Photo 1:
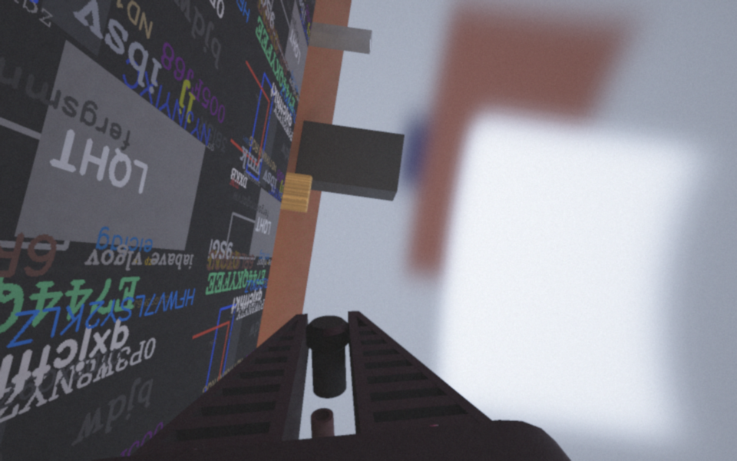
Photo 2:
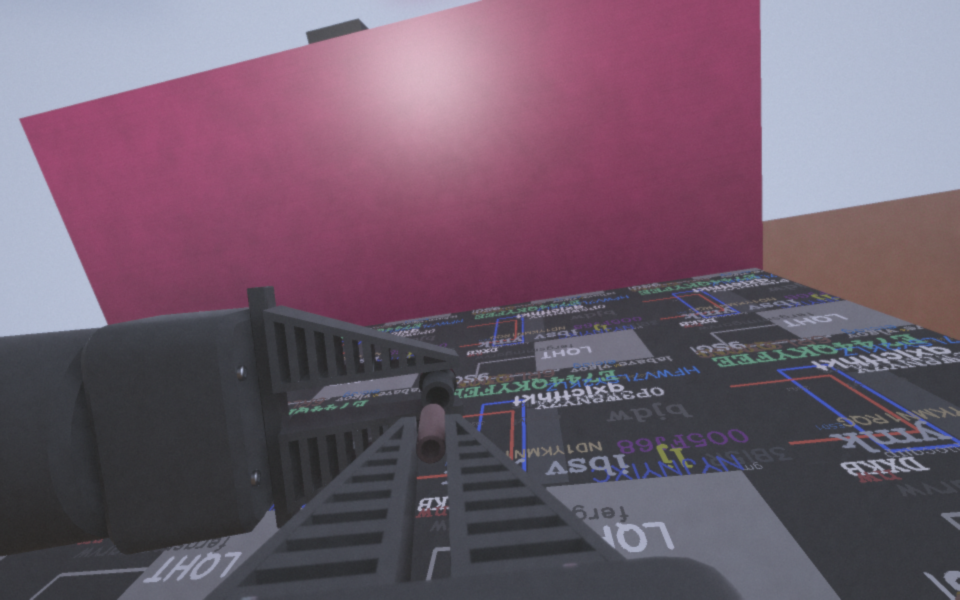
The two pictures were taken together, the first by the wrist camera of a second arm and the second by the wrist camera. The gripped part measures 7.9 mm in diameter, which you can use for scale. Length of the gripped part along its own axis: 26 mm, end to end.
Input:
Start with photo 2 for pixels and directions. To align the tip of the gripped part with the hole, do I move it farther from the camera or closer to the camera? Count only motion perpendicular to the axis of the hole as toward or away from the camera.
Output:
Closer
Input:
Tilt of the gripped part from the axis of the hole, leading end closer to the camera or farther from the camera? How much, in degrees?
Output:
1° farther
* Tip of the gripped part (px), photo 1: (322, 415)
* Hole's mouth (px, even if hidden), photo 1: (329, 387)
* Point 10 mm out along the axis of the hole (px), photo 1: (330, 414)
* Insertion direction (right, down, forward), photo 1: [-0.02, -0.99, -0.12]
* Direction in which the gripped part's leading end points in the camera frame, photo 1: [-0.03, -0.99, -0.11]
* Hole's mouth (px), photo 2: (437, 398)
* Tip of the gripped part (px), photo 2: (432, 415)
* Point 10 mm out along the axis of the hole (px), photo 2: (437, 407)
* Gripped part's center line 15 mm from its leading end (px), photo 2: (431, 433)
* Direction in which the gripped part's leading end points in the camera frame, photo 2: [-0.09, -0.06, 0.99]
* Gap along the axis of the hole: 9 mm
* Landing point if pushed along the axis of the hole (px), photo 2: (433, 406)
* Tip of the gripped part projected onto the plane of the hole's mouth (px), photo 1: (321, 391)
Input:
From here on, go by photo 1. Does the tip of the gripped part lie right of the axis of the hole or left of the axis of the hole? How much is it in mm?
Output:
3 mm left
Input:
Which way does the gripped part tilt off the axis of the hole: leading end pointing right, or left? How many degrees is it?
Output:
1° left
